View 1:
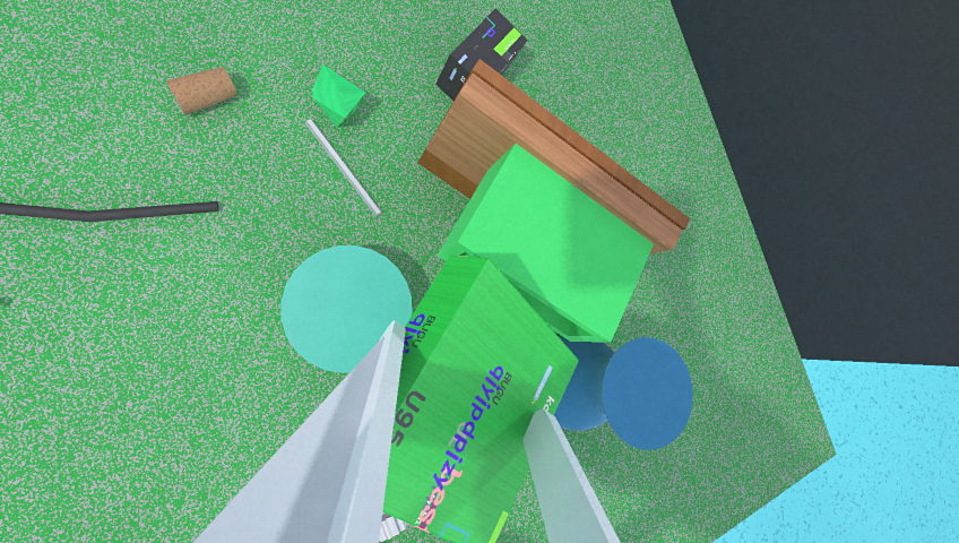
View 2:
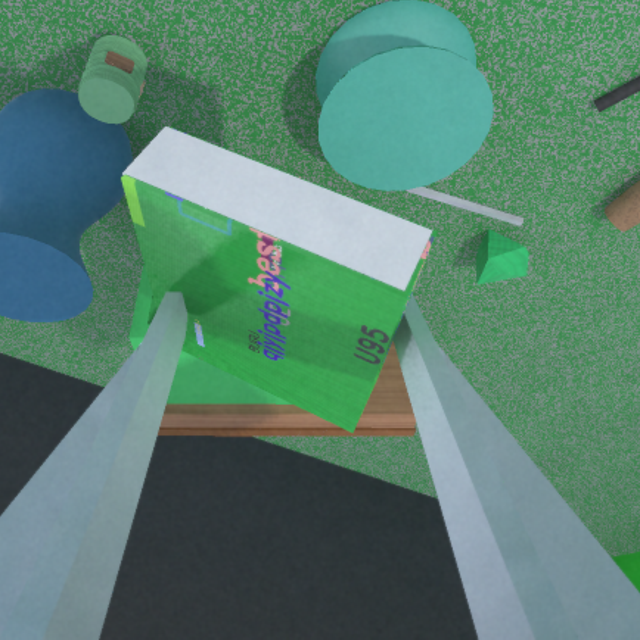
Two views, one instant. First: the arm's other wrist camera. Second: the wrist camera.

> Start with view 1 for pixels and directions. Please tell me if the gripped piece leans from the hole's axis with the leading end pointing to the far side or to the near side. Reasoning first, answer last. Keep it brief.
If it were straight, the gripped piece would be seen about 75° from end-on
It's seen about 70° from end-on
Its back end leans 75 - 70 = 5° to the near side, so its leading end points to the far side
Answer: far side
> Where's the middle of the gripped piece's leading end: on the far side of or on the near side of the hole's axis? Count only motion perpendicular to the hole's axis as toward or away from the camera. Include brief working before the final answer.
View 1: leading end at (519, 310), hole at (520, 297)
View 2: leading end at (269, 363), hole at (243, 299)
Let g be the gap along the axis, d the offset away from view 1's camera, and s the offset to the right in view 1
s ≈ 2.2 mm
In view 1 it looks 4.6 mm out along the axis: 0.96 g + 0.28 d = 4.6
In view 2 it looks -22.4 mm out along the axis: 0.6 g + 0.78 d - 0.17 s = -22.4
Solving: g = 16.8 mm, d = -41.2 mm
Answer: near side
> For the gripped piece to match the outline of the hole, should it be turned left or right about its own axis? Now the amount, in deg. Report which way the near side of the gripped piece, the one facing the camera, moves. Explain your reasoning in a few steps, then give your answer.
Across its leading end, its midline runs from (502, 307) to (538, 313)
Matched to the hole, that would run from (509, 312) to (530, 307)
So it's rolled about 26° right
Answer: left, 26°
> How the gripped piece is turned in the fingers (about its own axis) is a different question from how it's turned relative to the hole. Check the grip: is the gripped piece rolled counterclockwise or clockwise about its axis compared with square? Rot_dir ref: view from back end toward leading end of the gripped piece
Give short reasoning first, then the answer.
Across its leading end, its midline runs from (502, 307) to (538, 313)
Square in the fingers, that would run from (509, 312) to (530, 307)
So it's rolled about 26° clockwise
Answer: clockwise
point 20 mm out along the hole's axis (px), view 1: (501, 333)
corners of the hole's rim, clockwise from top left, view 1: (450, 260), (465, 252), (593, 335), (567, 335)
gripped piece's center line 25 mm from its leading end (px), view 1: (489, 365)
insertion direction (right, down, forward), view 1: [0.47, -0.84, 0.28]
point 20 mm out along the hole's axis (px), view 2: (240, 267)
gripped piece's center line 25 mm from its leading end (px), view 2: (271, 326)
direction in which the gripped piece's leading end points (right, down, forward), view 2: [-0.04, 0.55, 0.84]
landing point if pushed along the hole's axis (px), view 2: (270, 386)
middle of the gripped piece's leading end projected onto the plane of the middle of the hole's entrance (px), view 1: (537, 274)
